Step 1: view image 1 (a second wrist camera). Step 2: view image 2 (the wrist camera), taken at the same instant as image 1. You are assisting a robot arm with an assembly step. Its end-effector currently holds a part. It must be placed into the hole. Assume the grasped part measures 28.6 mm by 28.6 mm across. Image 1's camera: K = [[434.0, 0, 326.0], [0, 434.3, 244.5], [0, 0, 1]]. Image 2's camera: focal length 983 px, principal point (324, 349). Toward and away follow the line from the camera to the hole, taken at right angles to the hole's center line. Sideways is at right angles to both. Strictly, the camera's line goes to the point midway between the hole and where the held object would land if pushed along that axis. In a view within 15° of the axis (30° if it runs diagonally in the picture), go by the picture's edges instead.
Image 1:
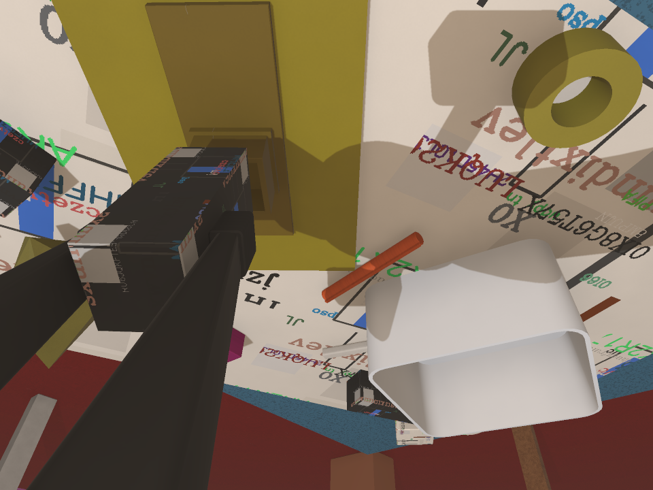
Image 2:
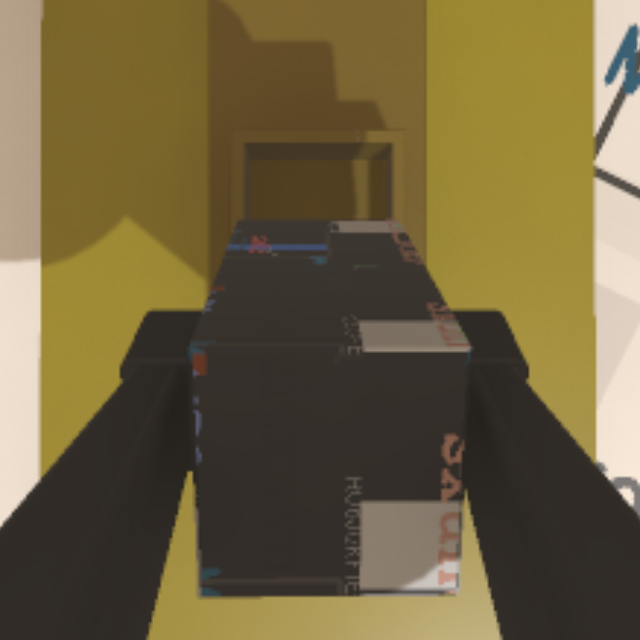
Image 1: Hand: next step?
Swing the part's back end 8° right and 16° away from the camera, pivoting on its tip. Move the part 6.7 mm right and 15.7 mm away from the camera. Then push it straight in.
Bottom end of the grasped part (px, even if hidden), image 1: (216, 180)
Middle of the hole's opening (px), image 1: (230, 188)
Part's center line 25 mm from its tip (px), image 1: (198, 204)
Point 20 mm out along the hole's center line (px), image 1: (222, 217)
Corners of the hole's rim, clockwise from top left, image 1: (192, 163), (257, 163), (265, 211), (206, 210)
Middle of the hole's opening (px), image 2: (318, 215)
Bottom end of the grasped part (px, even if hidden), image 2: (318, 296)
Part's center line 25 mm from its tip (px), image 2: (320, 334)
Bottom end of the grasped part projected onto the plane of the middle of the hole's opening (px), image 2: (318, 301)
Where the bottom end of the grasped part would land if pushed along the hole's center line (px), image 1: (223, 158)
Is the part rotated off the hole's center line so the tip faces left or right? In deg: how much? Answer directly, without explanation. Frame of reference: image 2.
Left, 1°
